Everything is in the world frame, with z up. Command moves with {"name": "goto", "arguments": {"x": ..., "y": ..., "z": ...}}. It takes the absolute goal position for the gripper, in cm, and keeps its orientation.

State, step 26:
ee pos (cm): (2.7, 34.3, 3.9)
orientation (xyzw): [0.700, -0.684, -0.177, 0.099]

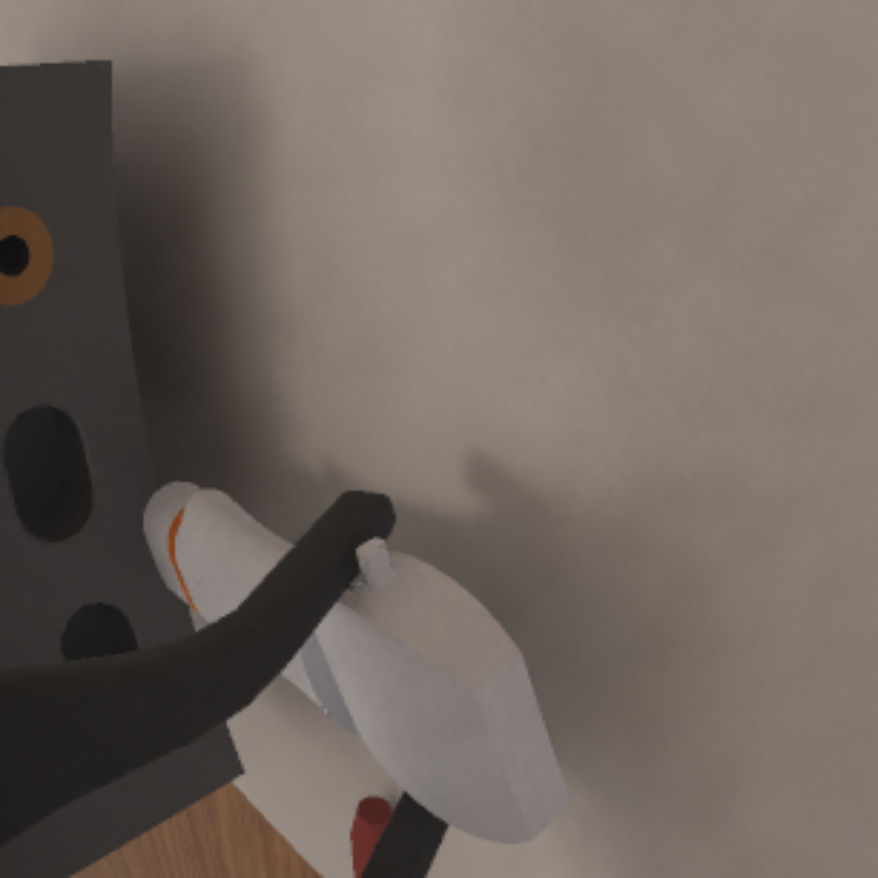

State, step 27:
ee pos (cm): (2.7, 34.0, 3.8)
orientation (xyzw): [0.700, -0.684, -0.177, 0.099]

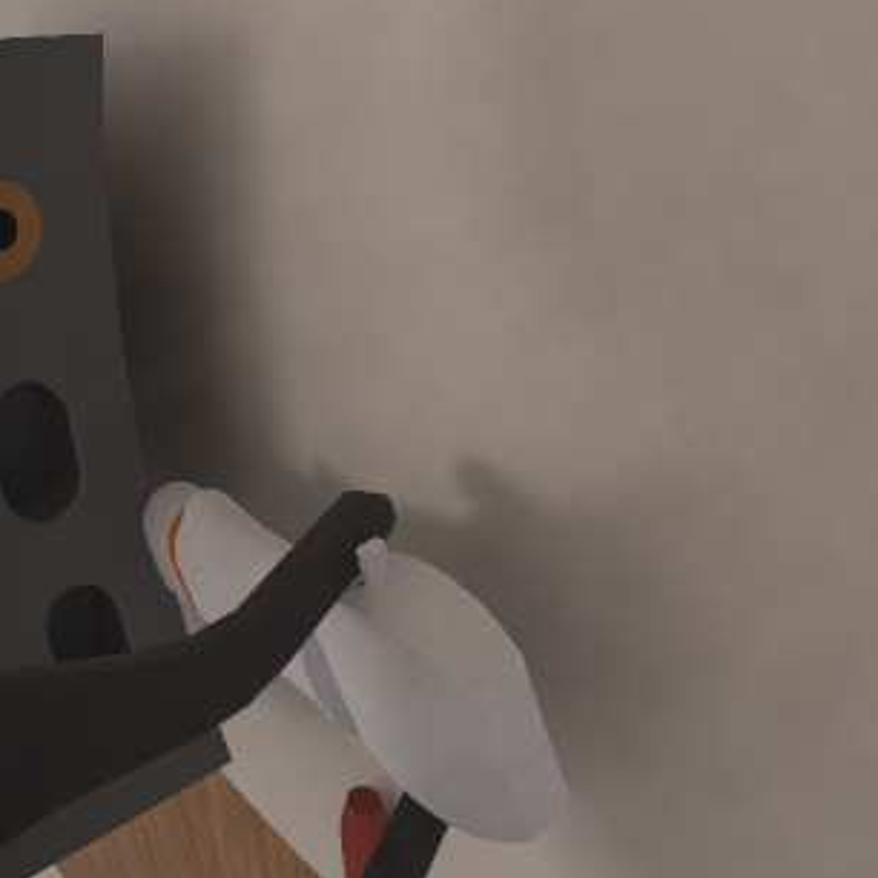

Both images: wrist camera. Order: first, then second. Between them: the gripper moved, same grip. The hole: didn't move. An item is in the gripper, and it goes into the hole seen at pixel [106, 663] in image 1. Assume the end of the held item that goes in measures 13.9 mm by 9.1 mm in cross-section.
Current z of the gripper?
3.8
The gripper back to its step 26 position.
{"name": "goto", "arguments": {"x": 2.7, "y": 34.3, "z": 3.9}}
